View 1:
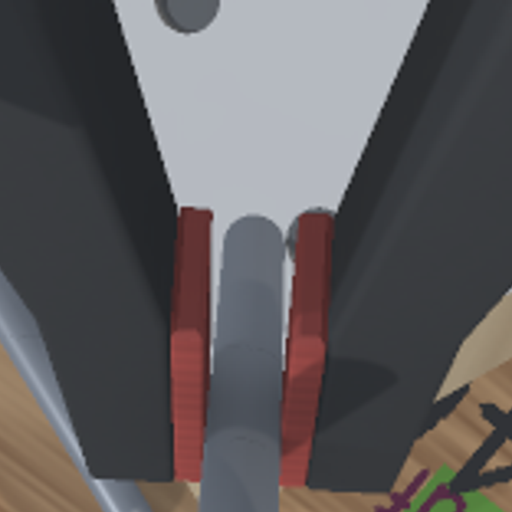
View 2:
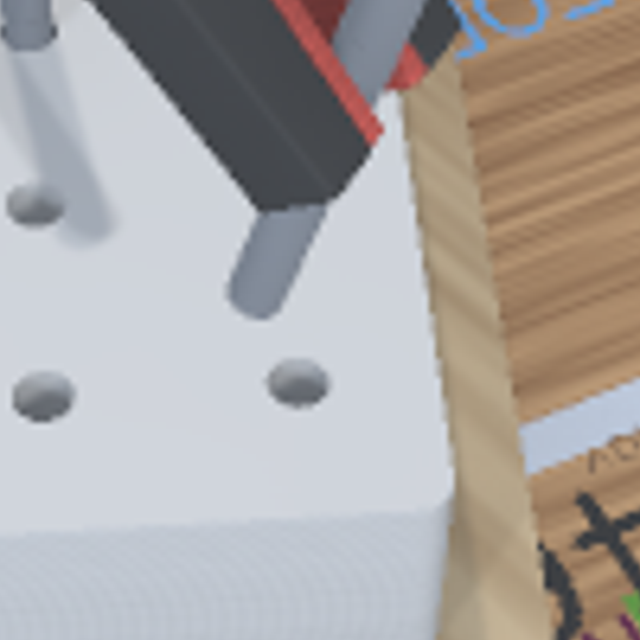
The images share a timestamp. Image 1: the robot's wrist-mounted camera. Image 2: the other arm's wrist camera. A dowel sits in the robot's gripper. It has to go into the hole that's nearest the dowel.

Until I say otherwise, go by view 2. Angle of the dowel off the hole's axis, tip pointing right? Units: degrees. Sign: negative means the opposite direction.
-13
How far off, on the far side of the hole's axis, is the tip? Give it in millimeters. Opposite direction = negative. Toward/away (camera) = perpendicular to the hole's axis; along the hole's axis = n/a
-5
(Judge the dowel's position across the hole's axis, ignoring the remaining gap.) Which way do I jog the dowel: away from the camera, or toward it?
away
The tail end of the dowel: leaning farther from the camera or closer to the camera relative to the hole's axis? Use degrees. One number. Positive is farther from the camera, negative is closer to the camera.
-7
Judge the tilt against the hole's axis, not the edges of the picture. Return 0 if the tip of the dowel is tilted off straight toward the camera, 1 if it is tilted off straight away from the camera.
1
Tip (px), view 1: [253, 245]
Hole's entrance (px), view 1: [317, 241]
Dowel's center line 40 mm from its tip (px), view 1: [242, 448]
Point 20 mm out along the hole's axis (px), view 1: [322, 267]
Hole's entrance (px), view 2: [298, 382]
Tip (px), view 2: [255, 293]
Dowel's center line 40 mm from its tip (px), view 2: [363, 54]
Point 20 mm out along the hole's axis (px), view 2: [302, 261]
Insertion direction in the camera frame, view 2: [-0.02, 0.59, 0.81]
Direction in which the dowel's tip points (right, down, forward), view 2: [-0.25, 0.46, 0.85]
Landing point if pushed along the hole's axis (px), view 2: [253, 420]
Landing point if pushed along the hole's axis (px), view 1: [255, 220]
